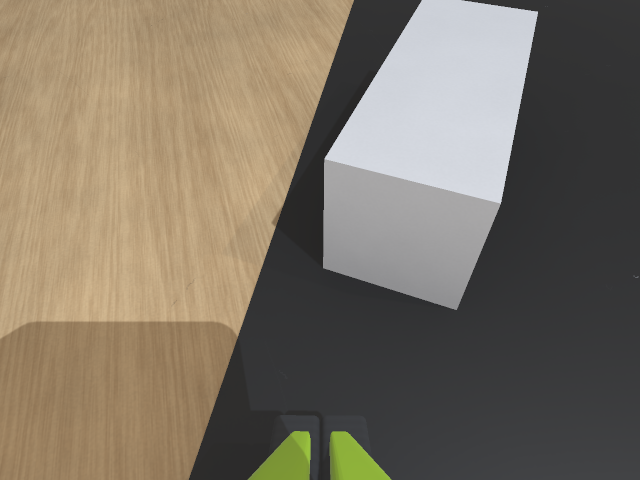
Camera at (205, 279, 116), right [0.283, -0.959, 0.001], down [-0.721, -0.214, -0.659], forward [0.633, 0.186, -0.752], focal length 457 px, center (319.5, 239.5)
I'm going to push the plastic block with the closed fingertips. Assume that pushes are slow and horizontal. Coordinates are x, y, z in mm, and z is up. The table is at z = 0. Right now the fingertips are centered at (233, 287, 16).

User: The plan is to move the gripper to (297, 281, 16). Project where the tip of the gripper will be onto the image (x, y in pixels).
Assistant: (400, 237)

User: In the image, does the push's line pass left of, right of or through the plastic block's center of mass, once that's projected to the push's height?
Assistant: Through it

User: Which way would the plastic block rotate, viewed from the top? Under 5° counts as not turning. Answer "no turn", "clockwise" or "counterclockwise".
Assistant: no turn
